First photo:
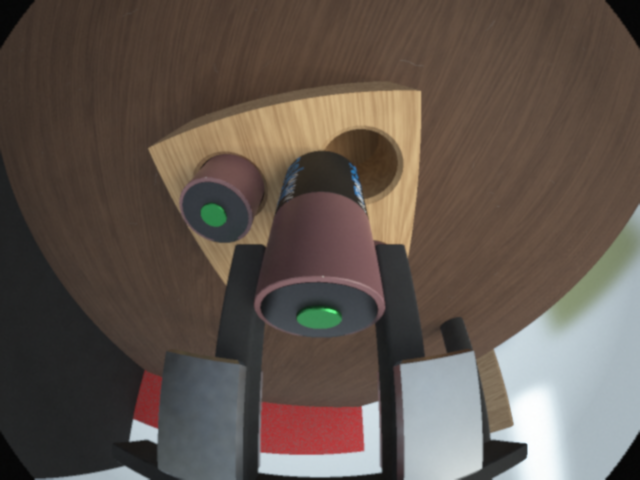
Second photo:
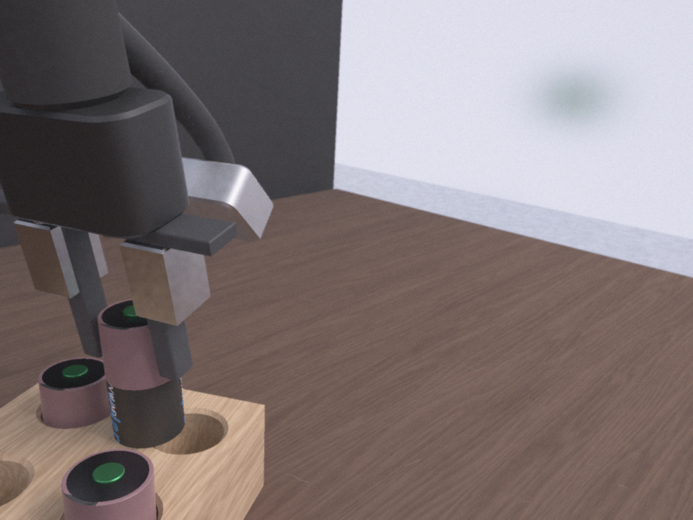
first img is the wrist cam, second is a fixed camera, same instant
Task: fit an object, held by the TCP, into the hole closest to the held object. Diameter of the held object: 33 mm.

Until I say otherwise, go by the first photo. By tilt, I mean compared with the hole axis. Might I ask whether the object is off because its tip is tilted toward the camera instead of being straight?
Yes
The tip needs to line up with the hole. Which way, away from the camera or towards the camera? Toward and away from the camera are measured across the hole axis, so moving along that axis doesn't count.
Towards
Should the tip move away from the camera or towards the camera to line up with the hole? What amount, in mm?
Towards, 4 mm
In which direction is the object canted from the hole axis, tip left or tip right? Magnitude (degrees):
Right, 2°
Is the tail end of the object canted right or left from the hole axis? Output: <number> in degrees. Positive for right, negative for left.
-2
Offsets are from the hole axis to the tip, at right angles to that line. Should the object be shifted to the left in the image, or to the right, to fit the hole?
It should be shifted to the right.
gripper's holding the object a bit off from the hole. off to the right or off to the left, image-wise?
to the left
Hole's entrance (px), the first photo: (360, 168)
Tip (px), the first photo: (322, 184)
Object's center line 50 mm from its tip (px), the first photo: (319, 280)
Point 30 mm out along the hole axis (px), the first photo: (374, 208)
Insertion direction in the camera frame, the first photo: [0.00, -0.67, 0.74]
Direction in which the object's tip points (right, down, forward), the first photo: [0.02, -0.71, 0.71]
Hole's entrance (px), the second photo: (187, 429)
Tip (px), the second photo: (149, 427)
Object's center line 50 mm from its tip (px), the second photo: (139, 334)
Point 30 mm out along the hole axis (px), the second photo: (186, 374)
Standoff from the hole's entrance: 1 mm
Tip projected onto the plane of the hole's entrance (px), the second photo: (149, 428)
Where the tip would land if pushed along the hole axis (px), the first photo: (322, 183)
